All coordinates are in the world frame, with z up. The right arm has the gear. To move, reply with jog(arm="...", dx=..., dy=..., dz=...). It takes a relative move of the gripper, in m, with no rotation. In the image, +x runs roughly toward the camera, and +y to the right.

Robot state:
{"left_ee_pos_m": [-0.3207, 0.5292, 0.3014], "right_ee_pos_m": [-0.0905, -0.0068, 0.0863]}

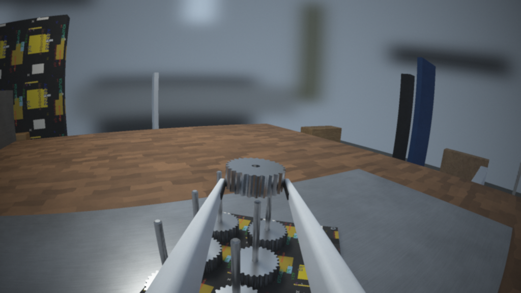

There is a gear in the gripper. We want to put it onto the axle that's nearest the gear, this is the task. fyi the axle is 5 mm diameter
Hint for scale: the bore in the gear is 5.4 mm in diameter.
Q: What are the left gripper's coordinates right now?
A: [-0.3207, 0.5292, 0.3014]
